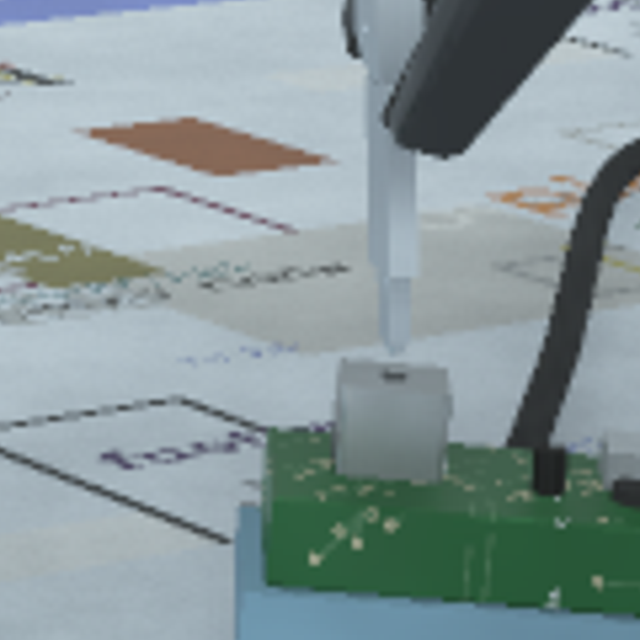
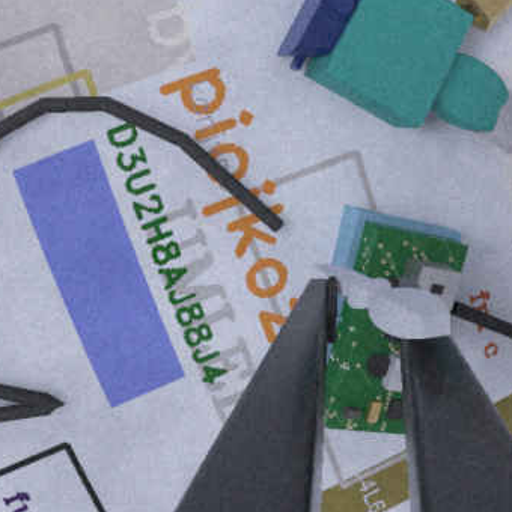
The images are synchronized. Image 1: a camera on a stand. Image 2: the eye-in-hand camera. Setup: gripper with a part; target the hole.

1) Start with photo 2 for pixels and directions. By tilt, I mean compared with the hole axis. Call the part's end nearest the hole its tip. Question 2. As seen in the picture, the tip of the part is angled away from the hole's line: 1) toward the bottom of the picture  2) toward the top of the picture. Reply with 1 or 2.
1
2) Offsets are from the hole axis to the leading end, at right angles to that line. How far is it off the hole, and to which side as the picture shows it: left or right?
37.8 mm to the left
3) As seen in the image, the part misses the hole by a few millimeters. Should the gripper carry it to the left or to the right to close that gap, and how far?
To the right, 37.8 mm
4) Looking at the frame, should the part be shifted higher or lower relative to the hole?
Lower
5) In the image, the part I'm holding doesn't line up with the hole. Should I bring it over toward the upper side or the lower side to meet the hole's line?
lower
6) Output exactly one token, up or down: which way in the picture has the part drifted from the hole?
up
